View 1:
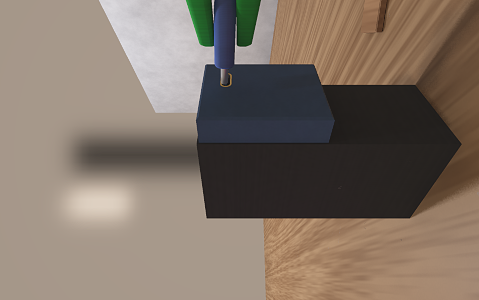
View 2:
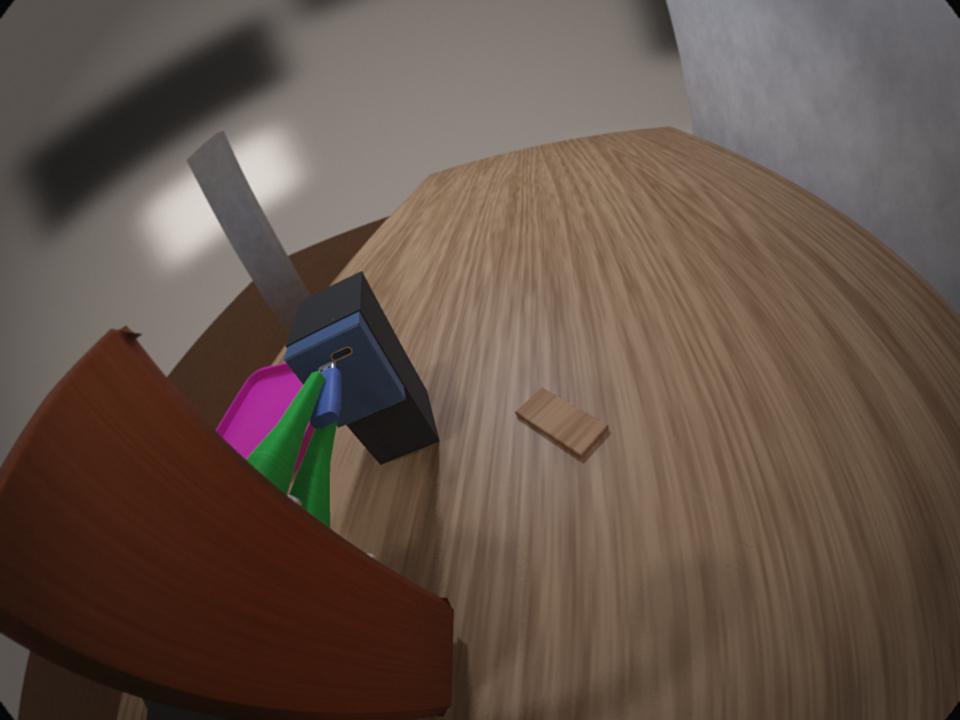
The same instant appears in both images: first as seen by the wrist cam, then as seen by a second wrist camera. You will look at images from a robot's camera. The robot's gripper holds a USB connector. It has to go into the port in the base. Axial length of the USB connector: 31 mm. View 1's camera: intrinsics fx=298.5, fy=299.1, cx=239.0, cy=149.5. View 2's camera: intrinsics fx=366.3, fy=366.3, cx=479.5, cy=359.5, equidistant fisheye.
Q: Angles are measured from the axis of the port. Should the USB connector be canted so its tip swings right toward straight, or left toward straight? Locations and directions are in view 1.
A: Right
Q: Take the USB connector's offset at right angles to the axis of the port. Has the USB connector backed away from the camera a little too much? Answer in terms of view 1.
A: No
